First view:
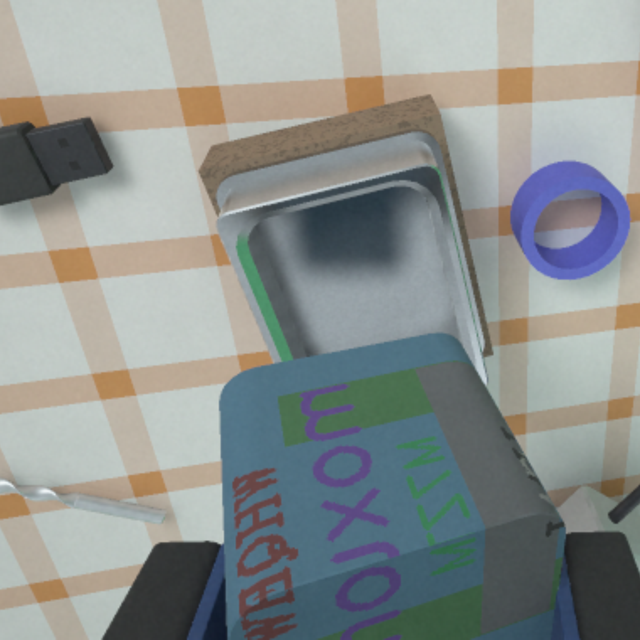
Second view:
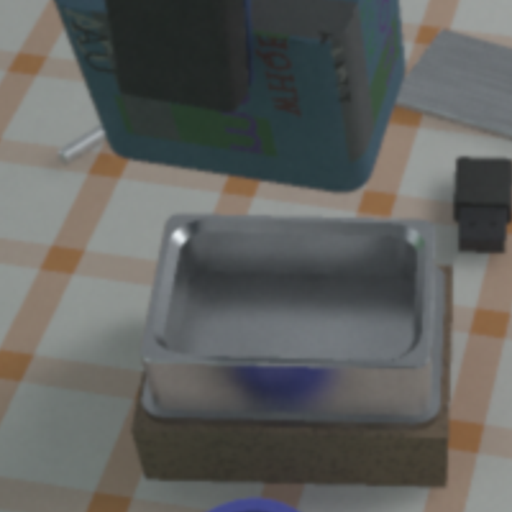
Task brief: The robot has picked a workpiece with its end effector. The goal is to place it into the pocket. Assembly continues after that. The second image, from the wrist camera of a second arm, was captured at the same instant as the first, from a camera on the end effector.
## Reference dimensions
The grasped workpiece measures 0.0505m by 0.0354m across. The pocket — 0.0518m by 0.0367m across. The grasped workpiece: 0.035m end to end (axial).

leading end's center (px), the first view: [356, 477]
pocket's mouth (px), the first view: [366, 313]
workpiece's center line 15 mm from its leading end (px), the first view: [377, 556]
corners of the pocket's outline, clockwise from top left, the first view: [237, 229], [423, 182], [472, 381], [317, 425]
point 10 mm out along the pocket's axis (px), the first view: [369, 340]
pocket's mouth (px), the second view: [292, 286]
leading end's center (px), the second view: [258, 104]
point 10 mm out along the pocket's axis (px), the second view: [288, 250]
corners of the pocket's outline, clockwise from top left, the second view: [181, 224], [418, 229], [411, 354], [158, 347]
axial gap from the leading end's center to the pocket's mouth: 41.9 mm
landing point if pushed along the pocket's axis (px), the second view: [280, 272]
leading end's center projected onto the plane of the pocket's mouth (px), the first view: [350, 329]
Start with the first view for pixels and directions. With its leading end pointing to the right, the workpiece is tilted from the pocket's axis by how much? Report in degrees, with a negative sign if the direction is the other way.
-9
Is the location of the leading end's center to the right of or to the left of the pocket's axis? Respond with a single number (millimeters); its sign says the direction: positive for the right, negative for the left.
-3.6
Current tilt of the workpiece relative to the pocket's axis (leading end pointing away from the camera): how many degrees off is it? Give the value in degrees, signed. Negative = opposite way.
-1
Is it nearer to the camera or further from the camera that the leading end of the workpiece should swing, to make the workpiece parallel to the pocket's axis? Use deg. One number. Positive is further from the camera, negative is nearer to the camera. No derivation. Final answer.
+1
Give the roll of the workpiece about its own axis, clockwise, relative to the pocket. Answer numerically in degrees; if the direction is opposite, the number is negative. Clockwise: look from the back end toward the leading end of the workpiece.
+12
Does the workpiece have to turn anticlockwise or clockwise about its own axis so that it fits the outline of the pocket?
anticlockwise
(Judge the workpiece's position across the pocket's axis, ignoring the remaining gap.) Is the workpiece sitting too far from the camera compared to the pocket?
Yes
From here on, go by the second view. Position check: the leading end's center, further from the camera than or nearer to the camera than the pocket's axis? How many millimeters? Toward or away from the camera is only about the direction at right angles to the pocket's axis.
4.8 mm further
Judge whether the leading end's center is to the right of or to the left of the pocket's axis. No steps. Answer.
left
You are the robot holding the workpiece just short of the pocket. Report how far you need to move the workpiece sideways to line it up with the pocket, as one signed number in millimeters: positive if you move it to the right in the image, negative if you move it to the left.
+2.2 mm
